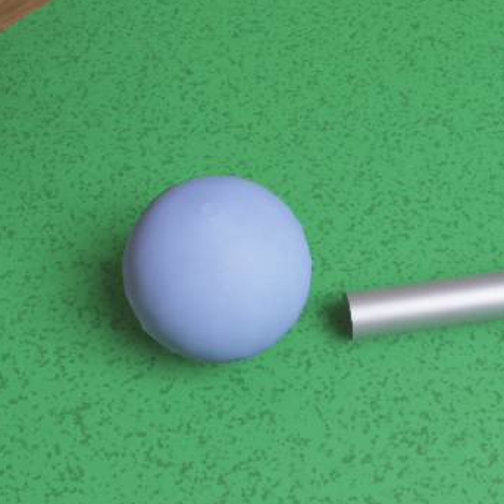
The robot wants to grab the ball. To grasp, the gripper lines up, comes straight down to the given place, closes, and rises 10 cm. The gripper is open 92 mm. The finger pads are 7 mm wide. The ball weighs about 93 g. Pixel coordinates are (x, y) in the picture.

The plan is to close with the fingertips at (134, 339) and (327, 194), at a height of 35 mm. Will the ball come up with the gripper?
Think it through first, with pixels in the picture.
Way in: clear.
The fingers overlap it by 32 mm from their tips.
Width at the pads: 66 mm
Once gripped, the pads press on it about 5° from head-on.
Weight: about 93 g
Center of mass: (218, 269), 4 mm horizontally from the middle of where it's gripped
The pads can hold that.
Answer: Yes.
